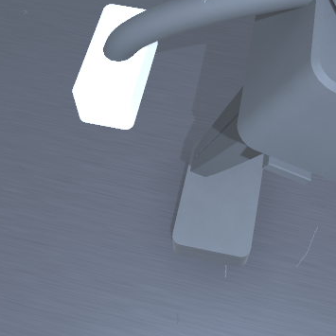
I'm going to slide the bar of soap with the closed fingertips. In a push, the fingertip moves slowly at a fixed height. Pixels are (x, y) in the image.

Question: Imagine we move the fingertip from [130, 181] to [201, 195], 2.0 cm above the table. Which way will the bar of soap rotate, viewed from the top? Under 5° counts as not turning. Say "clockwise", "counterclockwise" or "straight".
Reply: straight
